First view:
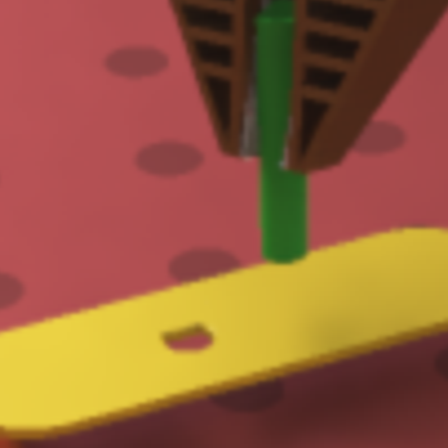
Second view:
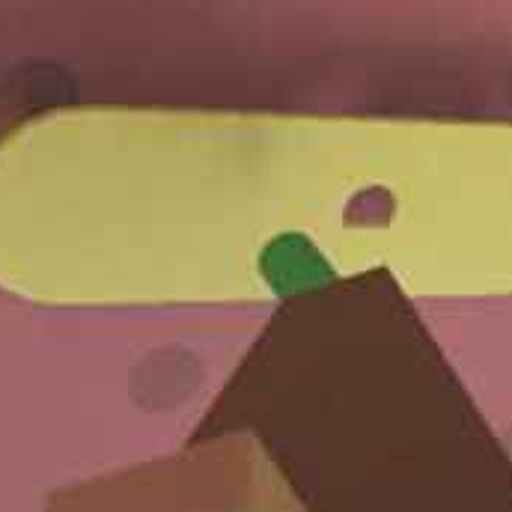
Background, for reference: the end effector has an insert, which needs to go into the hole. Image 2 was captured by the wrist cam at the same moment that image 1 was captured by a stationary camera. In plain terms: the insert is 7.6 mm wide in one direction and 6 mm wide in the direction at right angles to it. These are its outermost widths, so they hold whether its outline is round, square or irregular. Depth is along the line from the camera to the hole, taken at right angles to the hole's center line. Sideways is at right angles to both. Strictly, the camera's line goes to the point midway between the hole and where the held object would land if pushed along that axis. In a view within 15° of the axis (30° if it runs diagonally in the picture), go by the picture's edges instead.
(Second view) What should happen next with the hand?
Twist the insert 38° clockwise, as seen from its tail end. Shift the insert 12 mm to the right and 11 mm further from the camera. Then guide it straight in.
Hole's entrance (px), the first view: [188, 336]
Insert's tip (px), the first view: [283, 252]
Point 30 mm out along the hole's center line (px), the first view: [182, 163]
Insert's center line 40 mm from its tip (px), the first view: [279, 17]
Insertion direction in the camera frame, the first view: [0.06, 0.90, 0.44]
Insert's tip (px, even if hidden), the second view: [285, 255]
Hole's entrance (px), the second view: [370, 211]
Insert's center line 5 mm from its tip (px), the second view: [301, 277]
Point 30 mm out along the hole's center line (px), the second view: [486, 340]
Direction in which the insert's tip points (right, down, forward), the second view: [-0.34, -0.43, 0.84]
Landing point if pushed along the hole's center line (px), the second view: [256, 217]
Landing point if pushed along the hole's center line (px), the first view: [284, 307]
